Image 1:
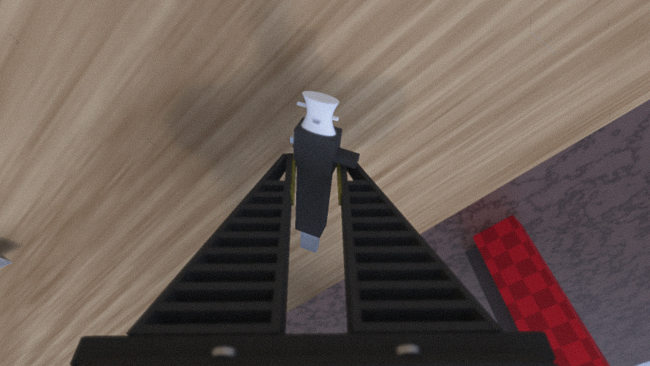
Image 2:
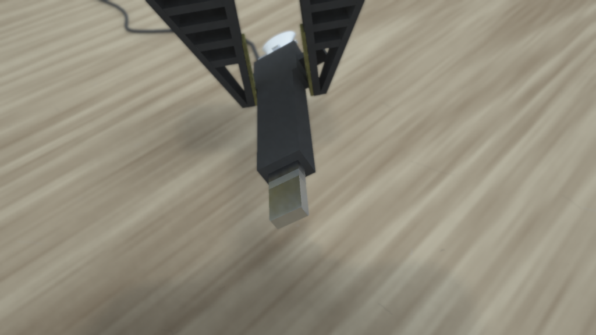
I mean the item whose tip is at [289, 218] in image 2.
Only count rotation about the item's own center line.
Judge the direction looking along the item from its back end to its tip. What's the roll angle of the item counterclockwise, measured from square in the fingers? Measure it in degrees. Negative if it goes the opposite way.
-22
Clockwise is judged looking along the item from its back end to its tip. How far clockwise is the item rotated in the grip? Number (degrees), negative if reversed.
22
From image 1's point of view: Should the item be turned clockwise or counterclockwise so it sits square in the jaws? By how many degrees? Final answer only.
Counterclockwise, 22°
